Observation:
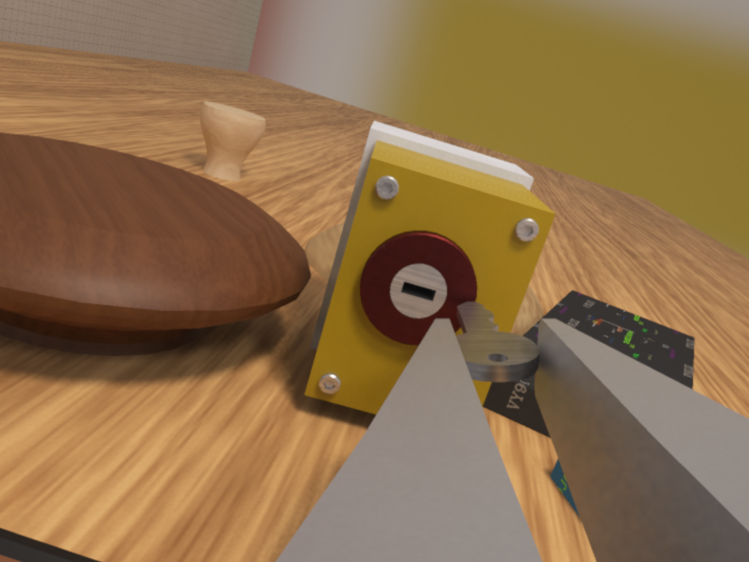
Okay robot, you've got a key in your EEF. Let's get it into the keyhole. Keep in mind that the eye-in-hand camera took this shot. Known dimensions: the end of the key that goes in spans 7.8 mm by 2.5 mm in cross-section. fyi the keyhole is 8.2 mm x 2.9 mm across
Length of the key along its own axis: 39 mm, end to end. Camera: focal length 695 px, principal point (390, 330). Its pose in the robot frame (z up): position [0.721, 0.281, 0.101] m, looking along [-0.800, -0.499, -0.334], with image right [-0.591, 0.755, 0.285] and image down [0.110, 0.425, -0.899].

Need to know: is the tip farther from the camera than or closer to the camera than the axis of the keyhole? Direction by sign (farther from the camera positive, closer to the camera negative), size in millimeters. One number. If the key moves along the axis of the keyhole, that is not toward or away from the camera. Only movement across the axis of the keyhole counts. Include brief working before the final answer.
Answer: Tip at (471, 306), keyhole at (418, 291)
Gap along the axis ≈ 1.5 mm
Pushed straight in, it lands at (470, 304)
Its miss has a component of 24.1 px farther from the camera
Scale that way ≈ 3.9 px/mm
Offset = 24.1 / 3.9 = 6.2 mm
Answer: 6.2
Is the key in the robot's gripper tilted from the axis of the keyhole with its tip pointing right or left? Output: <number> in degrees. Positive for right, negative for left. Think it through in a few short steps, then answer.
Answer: Tip at (471, 306)
30 mm back along its center line: (492, 354)
If it were straight, that would be at (486, 353)
The difference has a component of 5.5 px right
At about 4.98 px/mm, that's 5.5 / 4.98 = 1.1 mm
Its back end leans asin(1.1 / 30) = 2° that way, so its tip points left
Answer: -2
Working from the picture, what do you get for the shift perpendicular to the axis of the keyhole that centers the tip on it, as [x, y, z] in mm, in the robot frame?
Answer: [8.1, -10.6, -0.4]
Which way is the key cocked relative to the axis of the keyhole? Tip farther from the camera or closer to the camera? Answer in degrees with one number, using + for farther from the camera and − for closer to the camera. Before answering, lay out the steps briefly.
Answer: If it were straight, the key would be seen about 19° from end-on
It's seen about 21° from end-on
Its back end leans 21 - 19 = 2° farther from the camera, so its tip points closer to the camera
Answer: -2
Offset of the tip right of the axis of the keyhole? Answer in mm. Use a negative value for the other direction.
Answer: 11.8
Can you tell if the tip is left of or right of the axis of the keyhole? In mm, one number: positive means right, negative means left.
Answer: 11.8
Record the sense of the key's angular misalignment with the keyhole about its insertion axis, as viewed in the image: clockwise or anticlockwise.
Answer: anticlockwise
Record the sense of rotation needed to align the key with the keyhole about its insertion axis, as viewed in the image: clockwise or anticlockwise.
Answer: clockwise
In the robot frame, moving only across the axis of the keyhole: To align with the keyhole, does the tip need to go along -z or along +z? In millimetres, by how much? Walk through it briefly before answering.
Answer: Move right ≈ -11.8 mm, along [-0.53, 0.69, 0.49]
Move farther from the camera ≈ -6.2 mm, along [-0.30, 0.39, -0.87]
z: -11.8 × 0.49 + -6.2 × -0.87 = -0.4 mm
Answer: 0.4 mm -z
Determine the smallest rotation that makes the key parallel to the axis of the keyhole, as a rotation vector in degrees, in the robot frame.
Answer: [0, 0, -2]
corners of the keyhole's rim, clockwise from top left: (404, 281), (436, 290), (432, 301), (400, 292)
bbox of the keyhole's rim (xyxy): [400, 281, 436, 301]
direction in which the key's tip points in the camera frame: [-0.03, -0.35, 0.93]
